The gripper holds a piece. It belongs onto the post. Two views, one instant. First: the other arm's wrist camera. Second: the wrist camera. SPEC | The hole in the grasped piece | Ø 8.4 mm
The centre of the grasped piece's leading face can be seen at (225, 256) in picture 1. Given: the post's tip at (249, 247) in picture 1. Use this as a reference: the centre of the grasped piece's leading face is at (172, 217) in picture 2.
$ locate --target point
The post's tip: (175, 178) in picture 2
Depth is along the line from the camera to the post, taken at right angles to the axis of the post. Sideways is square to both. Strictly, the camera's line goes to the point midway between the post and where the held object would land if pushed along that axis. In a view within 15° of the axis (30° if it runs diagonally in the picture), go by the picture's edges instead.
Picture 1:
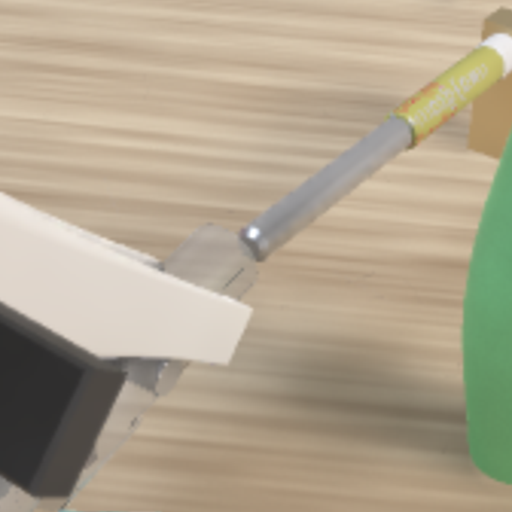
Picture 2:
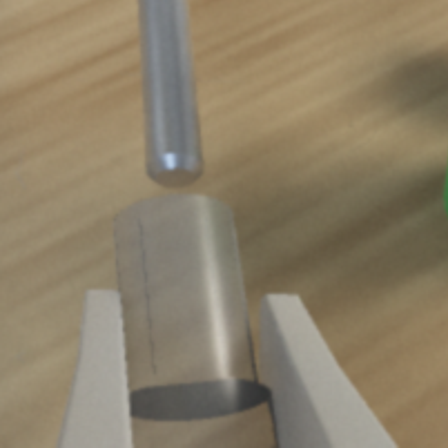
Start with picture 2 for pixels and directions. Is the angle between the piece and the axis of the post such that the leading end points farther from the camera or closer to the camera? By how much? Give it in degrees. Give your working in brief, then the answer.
If it were straight, the piece would be seen about 61° from end-on
It's seen about 68° from end-on
Its tail end leans 68 - 61 = 7° farther from the camera, so its leading end points closer to the camera
Answer: 7° closer
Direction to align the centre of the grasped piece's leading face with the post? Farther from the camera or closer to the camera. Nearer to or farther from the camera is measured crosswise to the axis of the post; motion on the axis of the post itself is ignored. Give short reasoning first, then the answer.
Picture 2: leading end at (172, 217), post at (175, 178)
Picture 1: leading end at (225, 256), post at (249, 247)
Let g be the gap along the axis, d the offset away from picture 2's camera, and s the offset to the right in picture 2
s ≈ -0.8 mm
In picture 2 it looks 4.8 mm out along the axis: 0.86 g + 0.51 d = 4.8
In picture 1 it looks -1.4 mm across the axis (down is positive): 0.7 d + 0.71 s = -1.4
Solving: g = 6.3 mm, d = -1.2 mm
Answer: farther
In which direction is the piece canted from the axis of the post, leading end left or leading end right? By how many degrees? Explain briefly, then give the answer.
Leading end at (172, 217)
20 mm back along its center line: (192, 387)
If it were straight, that would be at (183, 381)
The difference has a component of 8.4 px right
At about 8.77 px/mm, that's 8.4 / 8.77 = 1.0 mm
Its tail end leans asin(1.0 / 20) = 3° that way, so its leading end points left
Answer: 3° left
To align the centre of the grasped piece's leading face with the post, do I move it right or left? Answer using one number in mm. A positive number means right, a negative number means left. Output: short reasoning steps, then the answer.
Leading end at (172, 217), post at (175, 178)
Gap along the axis ≈ 6.2 mm
Pushed straight on, it lands at (169, 173)
Its miss has a component of 5.8 px left
Scale that way ≈ 7.58 px/mm
Offset = 5.8 / 7.58 = 0.8 mm
Answer: 0.8
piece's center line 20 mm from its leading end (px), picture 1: (162, 320)
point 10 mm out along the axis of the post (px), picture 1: (217, 272)
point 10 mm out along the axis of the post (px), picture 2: (180, 250)
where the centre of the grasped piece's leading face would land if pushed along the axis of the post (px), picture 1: (245, 241)
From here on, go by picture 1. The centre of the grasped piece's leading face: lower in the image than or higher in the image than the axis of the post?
higher
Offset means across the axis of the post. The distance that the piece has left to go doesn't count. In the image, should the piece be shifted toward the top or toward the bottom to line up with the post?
Toward the bottom
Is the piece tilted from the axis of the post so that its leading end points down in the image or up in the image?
up
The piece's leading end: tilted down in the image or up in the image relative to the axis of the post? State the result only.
up
